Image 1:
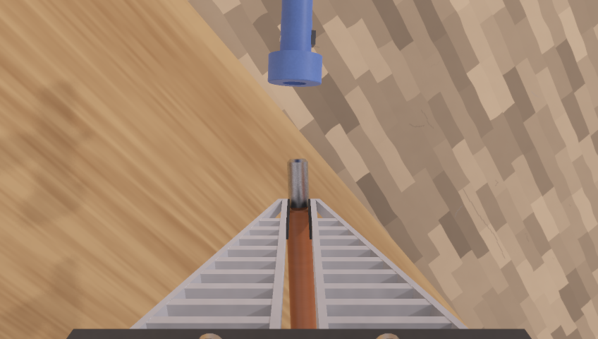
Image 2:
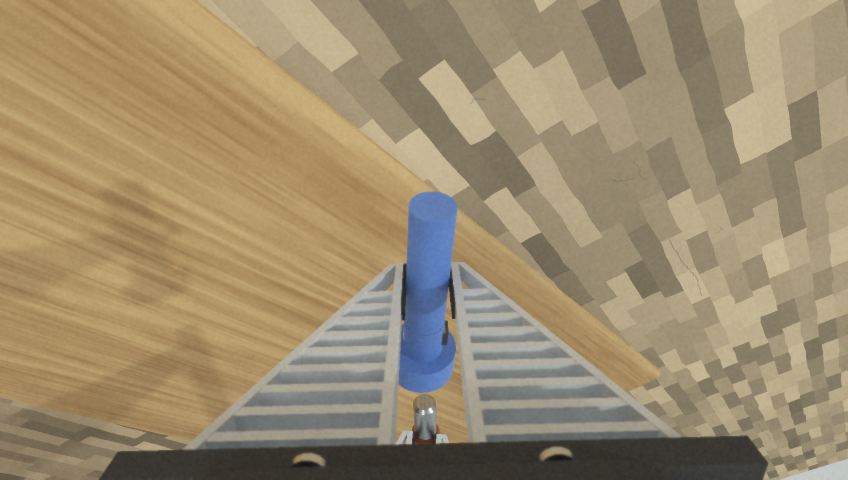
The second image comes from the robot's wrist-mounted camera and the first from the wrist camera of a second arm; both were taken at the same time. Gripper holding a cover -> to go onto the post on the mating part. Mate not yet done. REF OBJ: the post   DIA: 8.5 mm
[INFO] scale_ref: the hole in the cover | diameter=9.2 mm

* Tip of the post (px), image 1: (297,158)
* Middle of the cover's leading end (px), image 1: (294,83)
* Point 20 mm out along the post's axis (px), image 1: (295,108)
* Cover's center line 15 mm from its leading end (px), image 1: (295,42)
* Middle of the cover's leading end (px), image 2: (421,364)
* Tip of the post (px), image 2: (424,402)
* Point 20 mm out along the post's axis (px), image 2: (423,370)
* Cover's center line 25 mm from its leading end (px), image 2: (425,314)
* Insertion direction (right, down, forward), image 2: [0.02, 0.75, 0.66]
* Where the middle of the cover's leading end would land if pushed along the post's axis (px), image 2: (423,412)
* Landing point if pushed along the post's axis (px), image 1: (297,159)
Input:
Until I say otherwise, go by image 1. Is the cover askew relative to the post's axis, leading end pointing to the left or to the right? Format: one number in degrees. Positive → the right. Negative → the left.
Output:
-4
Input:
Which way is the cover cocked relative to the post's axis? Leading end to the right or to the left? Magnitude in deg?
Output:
4 degrees left
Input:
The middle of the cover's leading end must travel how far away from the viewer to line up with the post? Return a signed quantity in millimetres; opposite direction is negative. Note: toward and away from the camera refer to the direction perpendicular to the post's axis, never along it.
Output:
4.1
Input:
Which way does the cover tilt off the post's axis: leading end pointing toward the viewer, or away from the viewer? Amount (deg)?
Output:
1 degree away
